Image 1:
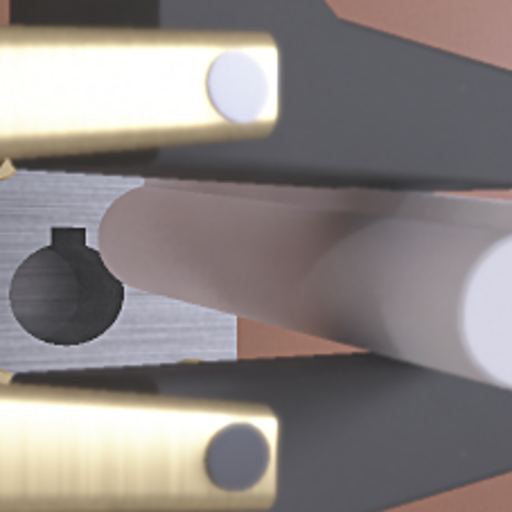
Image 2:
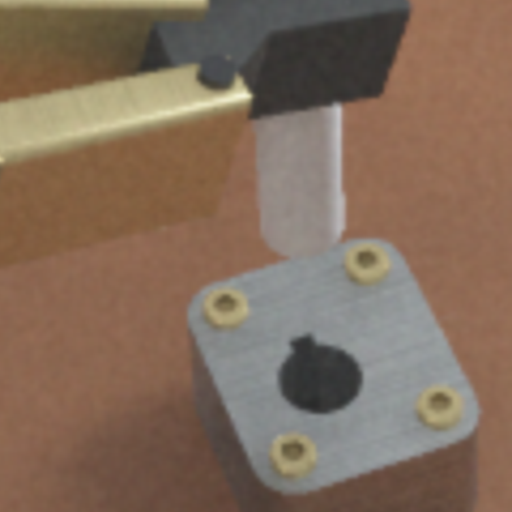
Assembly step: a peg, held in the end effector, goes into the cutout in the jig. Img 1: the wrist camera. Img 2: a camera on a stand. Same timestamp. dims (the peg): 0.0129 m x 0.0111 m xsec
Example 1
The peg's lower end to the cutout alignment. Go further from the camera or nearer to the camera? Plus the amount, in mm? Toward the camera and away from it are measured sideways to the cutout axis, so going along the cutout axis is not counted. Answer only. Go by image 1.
Nearer, 0.3 mm
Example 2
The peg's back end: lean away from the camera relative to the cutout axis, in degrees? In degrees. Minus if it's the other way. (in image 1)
-2
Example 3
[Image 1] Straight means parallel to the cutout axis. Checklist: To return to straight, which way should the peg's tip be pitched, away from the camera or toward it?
The tip should be pitched 2° toward the camera.
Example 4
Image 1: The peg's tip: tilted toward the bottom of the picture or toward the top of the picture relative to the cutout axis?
Up
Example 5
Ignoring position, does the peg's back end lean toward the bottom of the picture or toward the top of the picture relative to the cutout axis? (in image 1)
Down
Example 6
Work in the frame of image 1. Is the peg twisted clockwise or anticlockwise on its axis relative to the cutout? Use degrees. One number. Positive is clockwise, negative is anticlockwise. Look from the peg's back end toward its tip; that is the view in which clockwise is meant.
0
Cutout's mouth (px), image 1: x=68, y=294
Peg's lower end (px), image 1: x=156, y=238
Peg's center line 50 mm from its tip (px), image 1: x=368, y=279
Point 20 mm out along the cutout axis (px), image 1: x=132, y=296
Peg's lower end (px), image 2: x=301, y=225
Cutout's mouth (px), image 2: x=320, y=378
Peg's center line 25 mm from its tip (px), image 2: x=297, y=114
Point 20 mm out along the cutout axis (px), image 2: x=317, y=287
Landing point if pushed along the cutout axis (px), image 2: x=306, y=345
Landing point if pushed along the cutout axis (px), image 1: x=70, y=241
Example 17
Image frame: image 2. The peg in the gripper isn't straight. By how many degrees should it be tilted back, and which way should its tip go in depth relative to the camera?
5°, tip toward the camera
